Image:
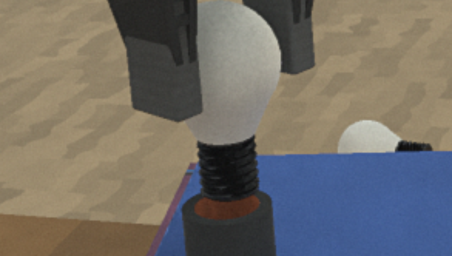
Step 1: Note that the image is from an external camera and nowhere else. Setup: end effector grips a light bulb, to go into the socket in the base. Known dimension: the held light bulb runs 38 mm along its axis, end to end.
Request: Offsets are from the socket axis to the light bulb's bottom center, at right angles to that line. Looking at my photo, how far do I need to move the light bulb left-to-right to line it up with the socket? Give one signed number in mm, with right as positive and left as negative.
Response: -1.0 mm
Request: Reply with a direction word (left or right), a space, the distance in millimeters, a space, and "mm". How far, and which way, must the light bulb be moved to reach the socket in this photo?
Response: left 1.0 mm
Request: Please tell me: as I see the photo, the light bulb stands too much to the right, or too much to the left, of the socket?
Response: Too much to the right
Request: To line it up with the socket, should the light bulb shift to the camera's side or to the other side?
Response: the camera's side
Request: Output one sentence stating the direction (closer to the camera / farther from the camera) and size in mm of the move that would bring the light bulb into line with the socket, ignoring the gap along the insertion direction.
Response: Move it 2.1 mm closer to the camera.
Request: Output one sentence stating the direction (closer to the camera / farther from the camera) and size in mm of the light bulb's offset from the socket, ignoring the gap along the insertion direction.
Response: The light bulb is 2.1 mm farther from the camera.
